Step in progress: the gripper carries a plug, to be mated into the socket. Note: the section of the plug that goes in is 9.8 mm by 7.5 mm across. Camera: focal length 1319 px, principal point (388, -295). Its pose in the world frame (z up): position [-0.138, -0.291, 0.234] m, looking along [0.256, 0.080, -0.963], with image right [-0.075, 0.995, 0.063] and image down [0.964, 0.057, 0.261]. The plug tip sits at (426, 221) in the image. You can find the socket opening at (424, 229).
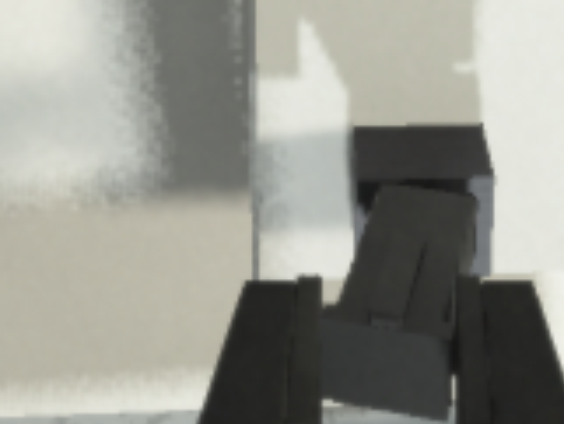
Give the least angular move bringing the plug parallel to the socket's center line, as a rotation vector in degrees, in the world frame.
[-15, 1, 0]
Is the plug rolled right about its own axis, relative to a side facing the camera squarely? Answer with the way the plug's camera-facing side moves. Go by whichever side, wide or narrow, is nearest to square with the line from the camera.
No
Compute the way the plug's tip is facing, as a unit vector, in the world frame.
[0.02, 0.26, -0.96]
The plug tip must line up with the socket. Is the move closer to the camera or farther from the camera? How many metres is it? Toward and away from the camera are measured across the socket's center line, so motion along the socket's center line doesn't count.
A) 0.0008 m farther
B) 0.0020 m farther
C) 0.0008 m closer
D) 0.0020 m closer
B
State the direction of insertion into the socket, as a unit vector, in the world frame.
[0.00, 0.00, -1.00]
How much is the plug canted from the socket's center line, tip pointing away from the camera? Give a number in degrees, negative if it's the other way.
4
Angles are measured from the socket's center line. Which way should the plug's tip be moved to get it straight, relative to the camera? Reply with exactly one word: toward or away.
toward
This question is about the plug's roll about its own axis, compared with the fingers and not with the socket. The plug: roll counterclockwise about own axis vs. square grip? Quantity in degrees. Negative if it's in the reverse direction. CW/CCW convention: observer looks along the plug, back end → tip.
-2
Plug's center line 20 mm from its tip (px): (385, 360)
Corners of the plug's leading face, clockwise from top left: (379, 180), (477, 194), (474, 262), (377, 247)
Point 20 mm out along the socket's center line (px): (445, 379)
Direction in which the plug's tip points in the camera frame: [0.20, -0.21, 0.96]
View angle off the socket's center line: 37 degrees
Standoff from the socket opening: 0.0015 m
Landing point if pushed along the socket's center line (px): (425, 212)
